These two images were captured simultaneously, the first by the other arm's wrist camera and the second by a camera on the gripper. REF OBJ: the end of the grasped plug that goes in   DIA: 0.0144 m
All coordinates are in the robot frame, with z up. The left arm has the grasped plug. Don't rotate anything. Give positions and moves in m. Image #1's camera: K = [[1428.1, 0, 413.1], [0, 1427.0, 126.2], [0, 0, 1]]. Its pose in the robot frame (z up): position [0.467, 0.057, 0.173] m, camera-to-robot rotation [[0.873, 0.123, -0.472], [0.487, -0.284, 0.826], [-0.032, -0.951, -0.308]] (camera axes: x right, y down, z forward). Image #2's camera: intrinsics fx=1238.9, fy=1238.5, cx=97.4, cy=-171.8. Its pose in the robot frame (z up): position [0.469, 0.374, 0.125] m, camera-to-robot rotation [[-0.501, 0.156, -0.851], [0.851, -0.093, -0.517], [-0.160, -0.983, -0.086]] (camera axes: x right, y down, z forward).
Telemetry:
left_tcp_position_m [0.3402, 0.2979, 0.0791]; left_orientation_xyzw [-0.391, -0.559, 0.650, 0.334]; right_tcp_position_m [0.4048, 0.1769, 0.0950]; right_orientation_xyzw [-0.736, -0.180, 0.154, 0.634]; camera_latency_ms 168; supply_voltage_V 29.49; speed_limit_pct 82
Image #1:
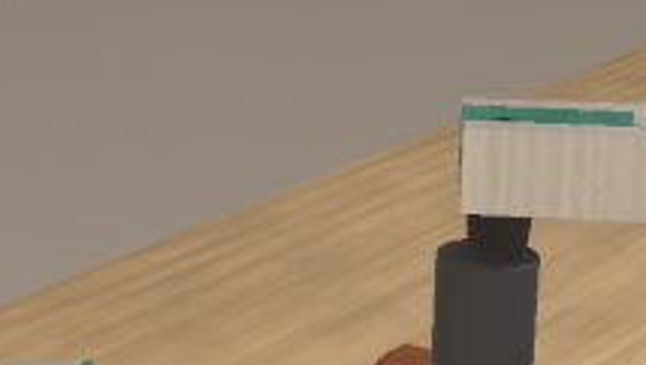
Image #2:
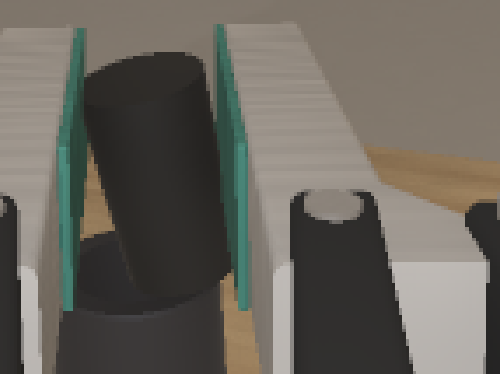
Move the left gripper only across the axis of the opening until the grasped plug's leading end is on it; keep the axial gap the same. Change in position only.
[0.0010, -0.0063, 0.0007]

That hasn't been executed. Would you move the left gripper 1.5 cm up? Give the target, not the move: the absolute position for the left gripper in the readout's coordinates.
[0.3402, 0.2979, 0.0941]
